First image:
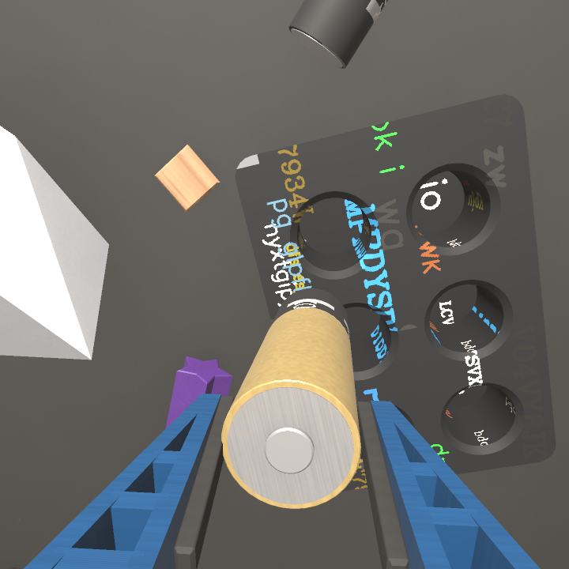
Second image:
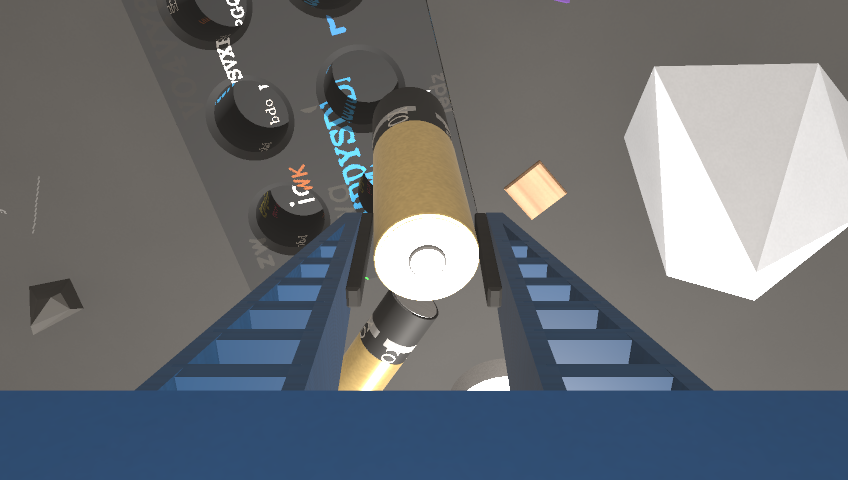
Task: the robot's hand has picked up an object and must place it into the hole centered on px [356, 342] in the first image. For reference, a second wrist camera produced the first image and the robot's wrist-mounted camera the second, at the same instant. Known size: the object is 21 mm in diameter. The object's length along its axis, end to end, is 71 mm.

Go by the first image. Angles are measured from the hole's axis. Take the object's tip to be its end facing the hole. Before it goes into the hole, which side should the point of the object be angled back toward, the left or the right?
It should be angled back toward the left.

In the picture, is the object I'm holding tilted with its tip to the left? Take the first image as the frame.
No

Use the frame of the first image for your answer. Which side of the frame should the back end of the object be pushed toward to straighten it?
Right

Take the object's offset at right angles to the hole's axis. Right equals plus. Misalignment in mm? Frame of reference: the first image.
-12.4 mm

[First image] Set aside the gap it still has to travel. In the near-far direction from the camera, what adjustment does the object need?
Move it farther from the camera.

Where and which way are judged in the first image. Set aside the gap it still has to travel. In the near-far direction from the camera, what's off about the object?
It's too near the camera.

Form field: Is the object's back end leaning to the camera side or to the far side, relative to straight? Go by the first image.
The back end leans 5° to the camera side.
